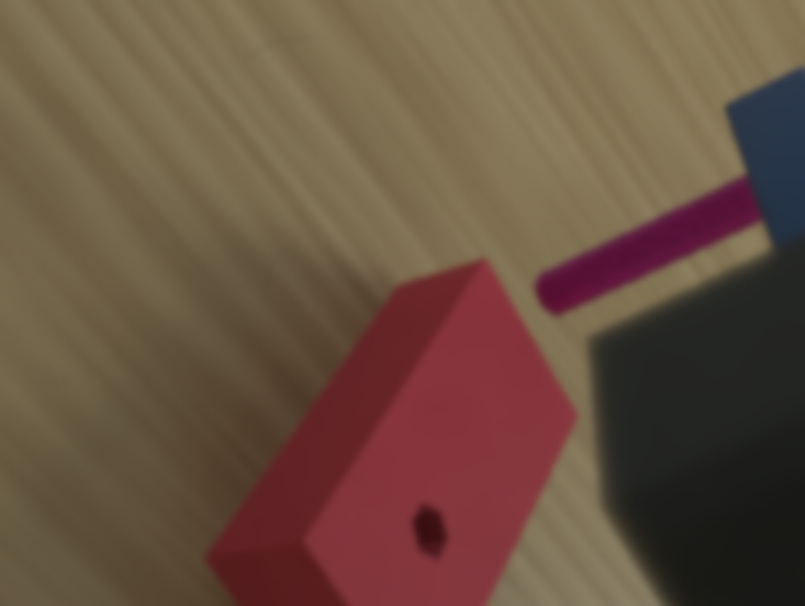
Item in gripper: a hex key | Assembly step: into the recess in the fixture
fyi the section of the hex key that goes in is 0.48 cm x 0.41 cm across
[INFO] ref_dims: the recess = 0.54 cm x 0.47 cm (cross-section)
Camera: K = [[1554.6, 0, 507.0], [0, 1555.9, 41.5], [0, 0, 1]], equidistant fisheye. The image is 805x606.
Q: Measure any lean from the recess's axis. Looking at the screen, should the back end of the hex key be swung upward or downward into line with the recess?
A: downward

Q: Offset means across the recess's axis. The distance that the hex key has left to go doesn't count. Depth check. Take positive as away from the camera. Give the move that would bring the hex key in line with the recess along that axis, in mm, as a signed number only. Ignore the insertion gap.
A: -22

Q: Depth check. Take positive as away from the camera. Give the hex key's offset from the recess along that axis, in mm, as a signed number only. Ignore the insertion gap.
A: +22

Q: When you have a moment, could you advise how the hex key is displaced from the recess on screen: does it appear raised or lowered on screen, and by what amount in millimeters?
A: Raised, 19 mm
